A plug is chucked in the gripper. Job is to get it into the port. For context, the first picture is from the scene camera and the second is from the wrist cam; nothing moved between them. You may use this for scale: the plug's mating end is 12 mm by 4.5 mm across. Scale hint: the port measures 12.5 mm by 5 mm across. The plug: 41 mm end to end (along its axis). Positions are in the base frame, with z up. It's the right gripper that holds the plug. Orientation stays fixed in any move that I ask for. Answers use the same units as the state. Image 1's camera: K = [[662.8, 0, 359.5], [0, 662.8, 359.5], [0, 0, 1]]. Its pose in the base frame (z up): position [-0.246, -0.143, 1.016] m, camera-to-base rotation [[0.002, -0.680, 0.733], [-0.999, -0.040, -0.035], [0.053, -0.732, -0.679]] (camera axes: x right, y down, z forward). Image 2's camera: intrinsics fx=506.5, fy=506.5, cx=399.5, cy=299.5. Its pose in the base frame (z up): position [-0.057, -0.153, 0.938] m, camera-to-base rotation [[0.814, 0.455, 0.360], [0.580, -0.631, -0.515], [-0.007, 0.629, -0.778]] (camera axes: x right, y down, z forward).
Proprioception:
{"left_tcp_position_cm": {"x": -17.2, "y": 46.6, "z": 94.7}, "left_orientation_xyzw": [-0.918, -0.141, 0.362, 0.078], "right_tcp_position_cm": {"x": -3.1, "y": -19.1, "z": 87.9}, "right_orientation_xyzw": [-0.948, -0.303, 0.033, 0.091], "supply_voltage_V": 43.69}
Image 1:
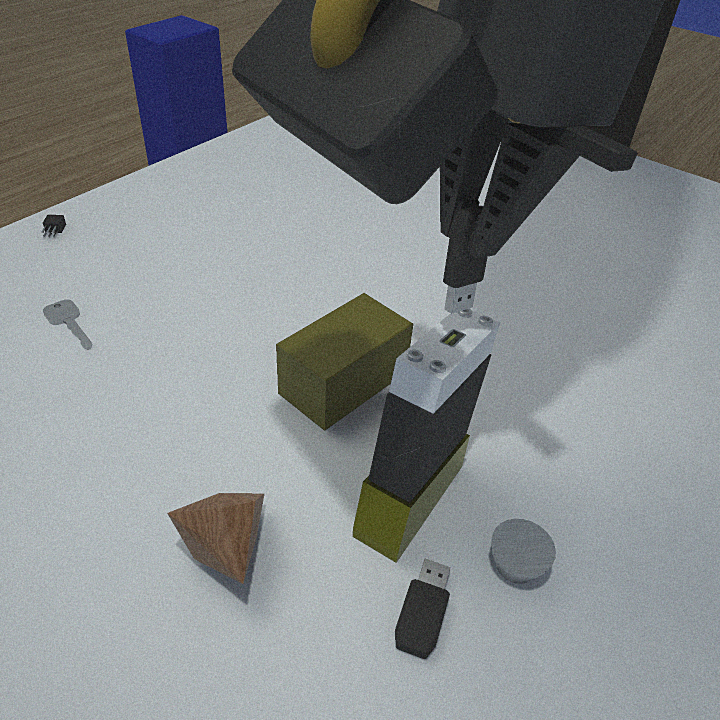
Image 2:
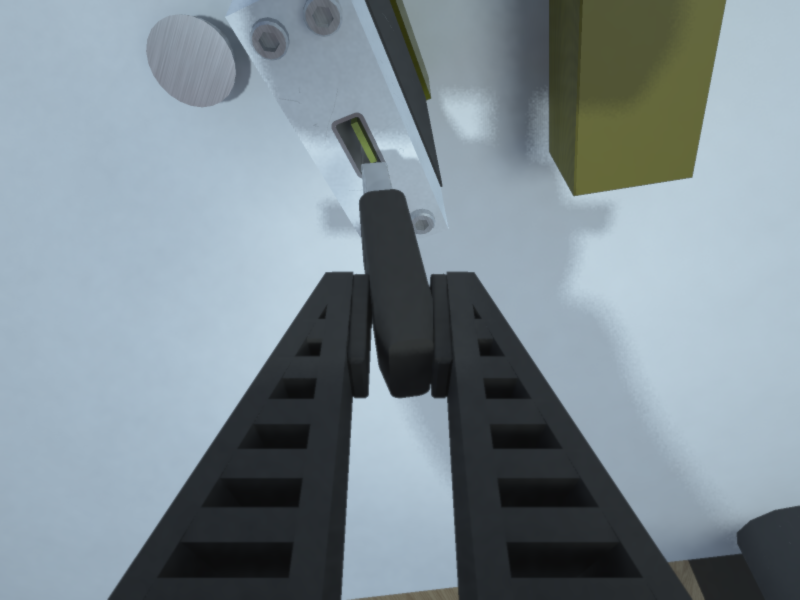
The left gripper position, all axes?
{"x": -17.2, "y": 46.6, "z": 94.7}
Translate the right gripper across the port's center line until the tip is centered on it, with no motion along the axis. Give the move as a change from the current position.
{"x": -0.3, "y": 0.0, "z": 0.0}
